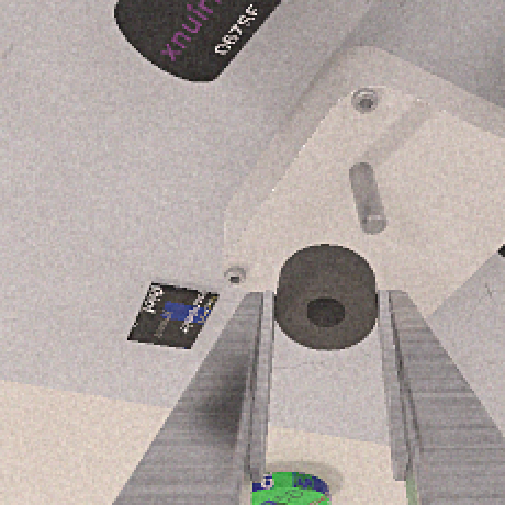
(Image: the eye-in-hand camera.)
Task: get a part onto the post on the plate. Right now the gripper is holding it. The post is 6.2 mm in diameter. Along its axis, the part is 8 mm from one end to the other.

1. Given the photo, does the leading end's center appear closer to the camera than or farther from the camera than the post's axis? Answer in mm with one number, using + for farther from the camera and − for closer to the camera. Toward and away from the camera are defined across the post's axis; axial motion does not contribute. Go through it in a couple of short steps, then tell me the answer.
Leading end at (327, 282), post at (374, 226)
Gap along the axis ≈ 11.4 mm
Pushed straight on, it lands at (321, 238)
Its miss has a component of 1.3 px farther from the camera
Scale that way ≈ 3.05 px/mm
Offset = 1.3 / 3.05 = 0.4 mm
So: +0.4
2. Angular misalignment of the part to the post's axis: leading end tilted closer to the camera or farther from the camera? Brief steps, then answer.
If it were straight, the part would be seen about 54° from end-on
It's seen about 43° from end-on
Its back end leans 54 - 43 = 11° closer to the camera, so its leading end points farther from the camera
So: Farther
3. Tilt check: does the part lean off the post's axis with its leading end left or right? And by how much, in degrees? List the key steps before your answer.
Leading end at (327, 282)
10 mm back along its center line: (325, 320)
If it were straight, that would be at (333, 326)
The difference has a component of 6.8 px left
At about 5.29 px/mm, that's 6.8 / 5.29 = 1.3 mm
Its back end leans asin(1.3 / 10) = 7° that way, so its leading end points right
So: Right, 7°
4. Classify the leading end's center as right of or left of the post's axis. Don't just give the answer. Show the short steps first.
Leading end at (327, 282), post at (374, 226)
Gap along the axis ≈ 11.4 mm
Pushed straight on, it lands at (321, 238)
Its miss has a component of 54.7 px left
Scale that way ≈ 4.51 px/mm
Offset = 54.7 / 4.51 = 12.1 mm
So: Left
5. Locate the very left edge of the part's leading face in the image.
(280, 287)
